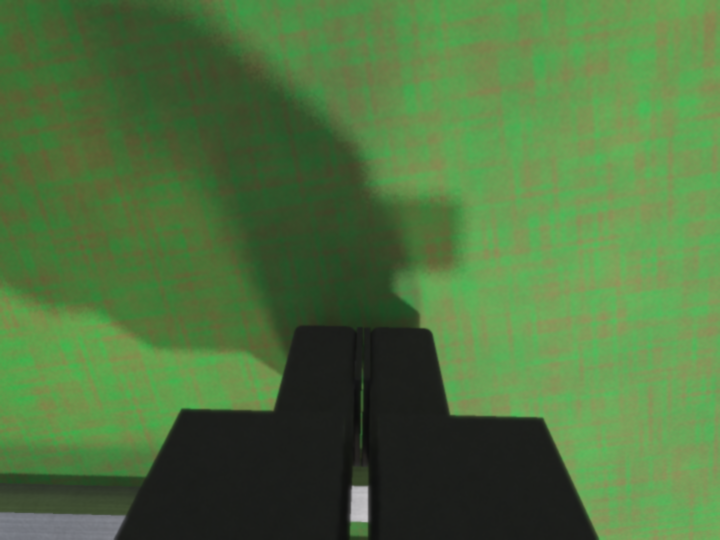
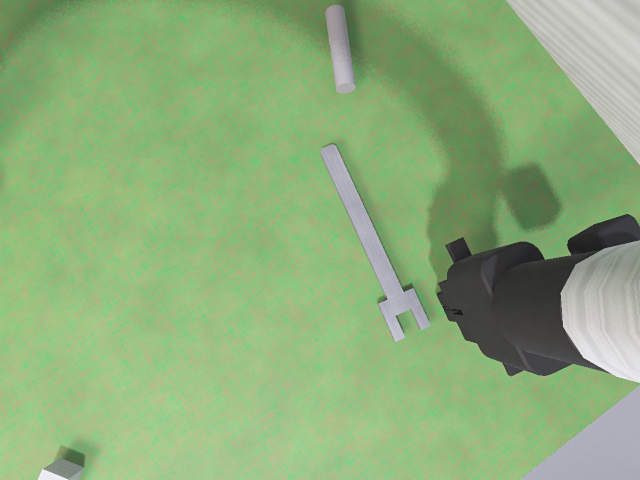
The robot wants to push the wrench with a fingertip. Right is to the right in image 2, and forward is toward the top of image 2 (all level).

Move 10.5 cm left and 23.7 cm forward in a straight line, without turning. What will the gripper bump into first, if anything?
The rod
